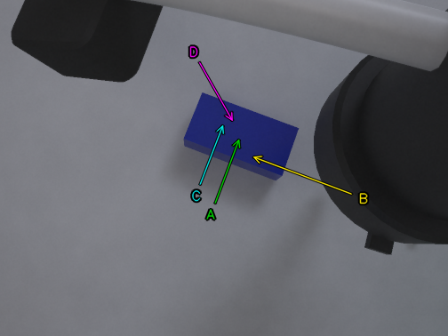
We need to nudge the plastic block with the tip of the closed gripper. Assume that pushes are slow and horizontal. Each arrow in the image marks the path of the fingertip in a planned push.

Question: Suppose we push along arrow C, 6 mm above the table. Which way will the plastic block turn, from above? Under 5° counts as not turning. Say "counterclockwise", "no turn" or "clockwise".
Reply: clockwise
